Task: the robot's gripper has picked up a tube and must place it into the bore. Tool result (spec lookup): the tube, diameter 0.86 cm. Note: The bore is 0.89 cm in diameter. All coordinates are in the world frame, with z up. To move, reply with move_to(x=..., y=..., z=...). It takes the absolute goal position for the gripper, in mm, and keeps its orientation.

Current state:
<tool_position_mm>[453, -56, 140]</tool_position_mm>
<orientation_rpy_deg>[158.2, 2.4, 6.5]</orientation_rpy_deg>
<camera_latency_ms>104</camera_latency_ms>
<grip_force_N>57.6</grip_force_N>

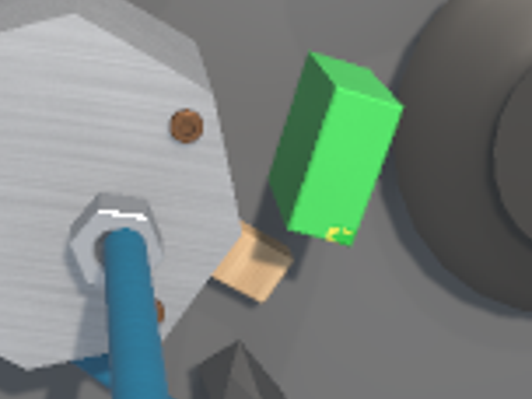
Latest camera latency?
104 ms
